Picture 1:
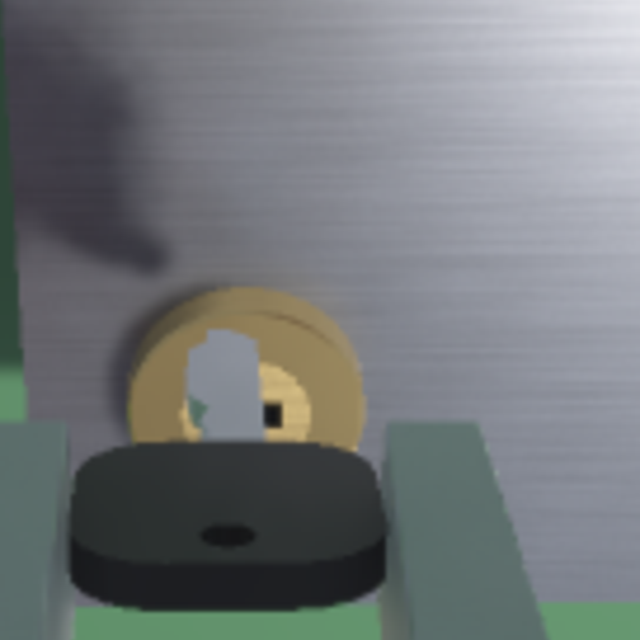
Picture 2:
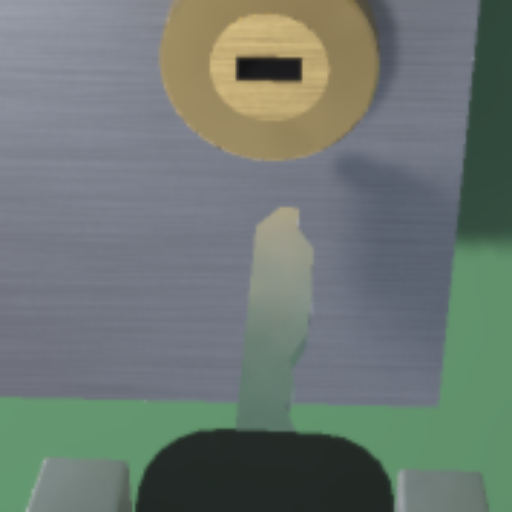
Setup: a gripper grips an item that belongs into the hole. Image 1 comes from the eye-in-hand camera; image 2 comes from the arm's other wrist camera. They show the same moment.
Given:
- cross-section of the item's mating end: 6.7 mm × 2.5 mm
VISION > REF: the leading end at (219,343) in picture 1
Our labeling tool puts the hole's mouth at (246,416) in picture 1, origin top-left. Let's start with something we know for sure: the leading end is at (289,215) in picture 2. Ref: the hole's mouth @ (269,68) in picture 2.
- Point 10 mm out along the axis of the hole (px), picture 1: (247,472)
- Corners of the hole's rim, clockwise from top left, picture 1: (210,403), (282,402), (282,428), (210,429)
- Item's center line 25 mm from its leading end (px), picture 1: (223,442)
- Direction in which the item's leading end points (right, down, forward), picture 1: [-0.02, -0.21, 0.98]
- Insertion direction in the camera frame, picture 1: [0.00, -0.40, 0.92]
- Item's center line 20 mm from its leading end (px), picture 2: (277,363)
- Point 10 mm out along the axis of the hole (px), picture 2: (264,116)
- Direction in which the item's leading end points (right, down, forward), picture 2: [0.03, -0.76, 0.65]
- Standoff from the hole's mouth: 8.4 mm
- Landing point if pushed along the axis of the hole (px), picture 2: (292,173)
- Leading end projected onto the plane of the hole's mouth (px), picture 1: (219,299)
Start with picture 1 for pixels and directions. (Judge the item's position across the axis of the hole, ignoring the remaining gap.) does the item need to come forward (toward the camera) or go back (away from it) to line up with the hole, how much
back, 13.1 mm
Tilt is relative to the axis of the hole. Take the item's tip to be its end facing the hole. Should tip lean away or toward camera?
toward
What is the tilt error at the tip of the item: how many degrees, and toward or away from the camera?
11° away from the camera
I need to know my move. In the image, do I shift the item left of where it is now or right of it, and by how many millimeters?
Right of it, 2.5 mm
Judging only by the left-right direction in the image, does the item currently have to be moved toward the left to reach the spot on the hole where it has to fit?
No
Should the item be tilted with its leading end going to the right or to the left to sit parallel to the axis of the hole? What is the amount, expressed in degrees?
Right, 1 deg
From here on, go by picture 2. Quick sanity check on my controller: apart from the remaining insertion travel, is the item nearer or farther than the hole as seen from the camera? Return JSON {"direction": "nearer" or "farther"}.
{"direction": "farther"}
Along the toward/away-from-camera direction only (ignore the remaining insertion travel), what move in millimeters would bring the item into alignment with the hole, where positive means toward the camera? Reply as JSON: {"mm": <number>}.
{"mm": 12.8}
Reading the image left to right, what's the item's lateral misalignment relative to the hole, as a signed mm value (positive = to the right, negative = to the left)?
+3.4 mm
